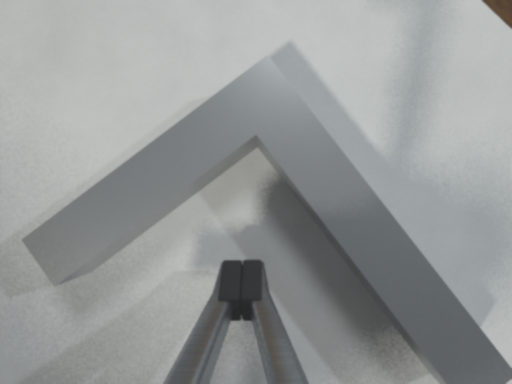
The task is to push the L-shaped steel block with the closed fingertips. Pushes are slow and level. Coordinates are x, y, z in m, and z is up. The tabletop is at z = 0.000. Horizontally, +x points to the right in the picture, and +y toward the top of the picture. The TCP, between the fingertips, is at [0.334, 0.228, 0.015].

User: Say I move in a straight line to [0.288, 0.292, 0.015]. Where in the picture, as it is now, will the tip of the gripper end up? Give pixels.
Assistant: [142, 129]

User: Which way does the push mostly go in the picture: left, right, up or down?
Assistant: up

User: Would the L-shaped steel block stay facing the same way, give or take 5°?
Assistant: No

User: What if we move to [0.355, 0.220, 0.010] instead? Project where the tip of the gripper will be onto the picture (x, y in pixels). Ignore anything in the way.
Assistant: [289, 286]

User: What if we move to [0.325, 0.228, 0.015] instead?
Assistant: [223, 270]
